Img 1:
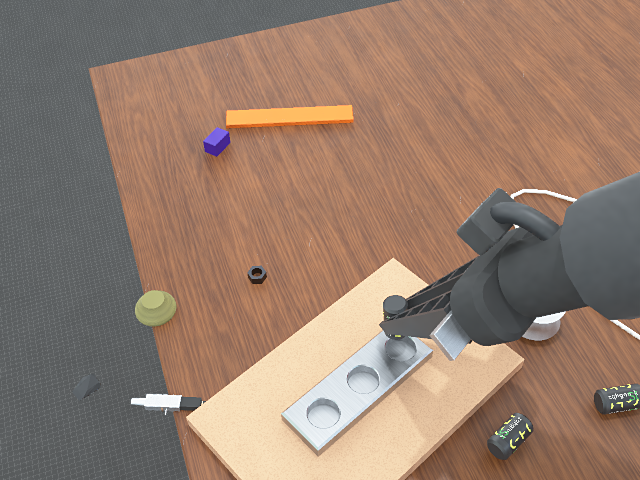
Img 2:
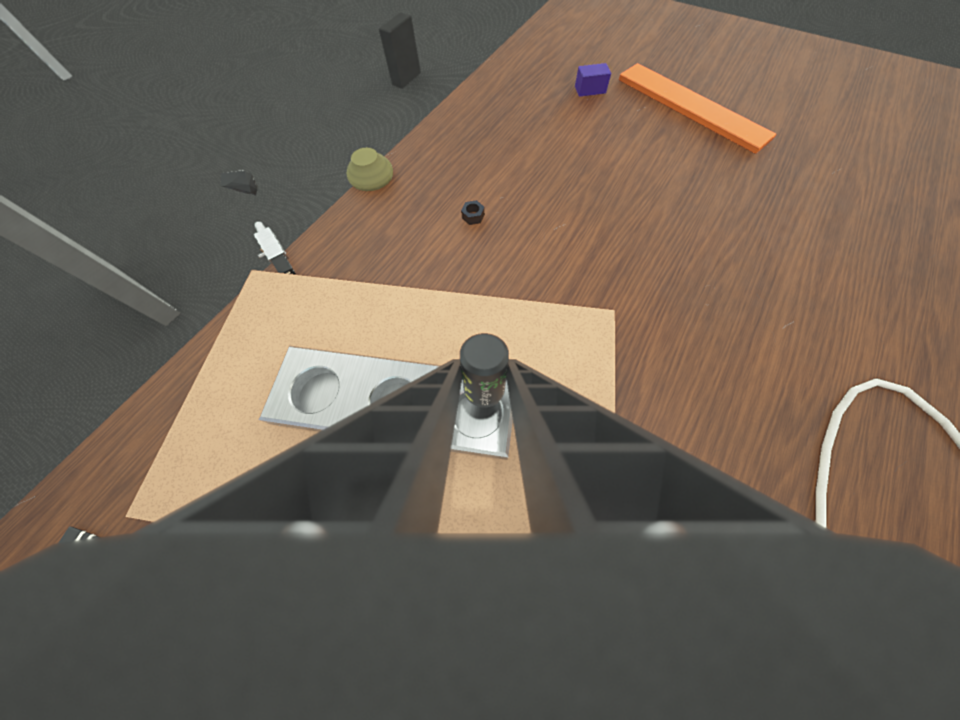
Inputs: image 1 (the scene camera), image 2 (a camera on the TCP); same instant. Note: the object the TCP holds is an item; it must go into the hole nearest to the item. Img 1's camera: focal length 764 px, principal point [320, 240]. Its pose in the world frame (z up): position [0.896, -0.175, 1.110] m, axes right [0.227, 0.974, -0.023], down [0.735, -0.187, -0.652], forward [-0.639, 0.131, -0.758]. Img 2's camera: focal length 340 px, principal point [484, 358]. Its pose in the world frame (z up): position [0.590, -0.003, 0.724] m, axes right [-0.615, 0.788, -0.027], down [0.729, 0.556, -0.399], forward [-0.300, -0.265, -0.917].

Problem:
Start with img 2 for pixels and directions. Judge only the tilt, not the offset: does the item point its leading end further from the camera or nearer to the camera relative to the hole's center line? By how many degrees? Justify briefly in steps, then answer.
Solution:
Leading end at [484, 389]
30 mm back along its center line: [484, 360]
If it were straight, that would be at [482, 367]
The difference has a component of 6.9 px further from the camera
At about 2.15 px/mm, that's 6.9 / 2.15 = 3.2 mm
Its top leans asin(3.2 / 30) = 6° that way, so its leading end points nearer to the camera
=> Nearer, 6°
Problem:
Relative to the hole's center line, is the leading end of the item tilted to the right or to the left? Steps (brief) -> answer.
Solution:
Leading end at [484, 389]
30 mm back along its center line: [484, 360]
If it were straight, that would be at [482, 367]
The difference has a component of 2.8 px to the right
At about 2.33 px/mm, that's 2.8 / 2.33 = 1.2 mm
Its top leans asin(1.2 / 30) = 2° that way, so its leading end points to the left
=> Left
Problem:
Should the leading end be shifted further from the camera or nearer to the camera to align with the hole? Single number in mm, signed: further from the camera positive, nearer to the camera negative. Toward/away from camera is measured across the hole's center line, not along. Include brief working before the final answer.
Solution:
Img 2: leading end at [484, 389], hole at [477, 411]
Img 1: leading end at [396, 331], hole at [400, 347]
Let g be the gap along the axis, d the offset away from img 2's camera, and s the offset to the right in img 2
s ≈ 5.2 mm
In img 2 it looks 10.2 mm out along the axis: 0.26 g + 0.97 d - 0.05 s = 10.2
In img 1 it looks 12.8 mm out along the axis: 0.54 g + 0.32 d + 0.78 s = 12.8
Solving: g = 11.7 mm, d = 7.7 mm
=> -7.7
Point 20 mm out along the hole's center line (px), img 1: [402, 334]
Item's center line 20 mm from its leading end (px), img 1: [395, 316]
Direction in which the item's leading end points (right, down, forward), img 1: [0.09, 0.71, 0.69]
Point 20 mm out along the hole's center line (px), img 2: [475, 401]
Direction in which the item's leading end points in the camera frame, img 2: [0.00, 0.50, 0.87]
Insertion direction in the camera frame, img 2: [0.03, 0.40, 0.92]
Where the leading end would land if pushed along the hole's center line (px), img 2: [484, 396]
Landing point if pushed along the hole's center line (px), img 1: [395, 339]
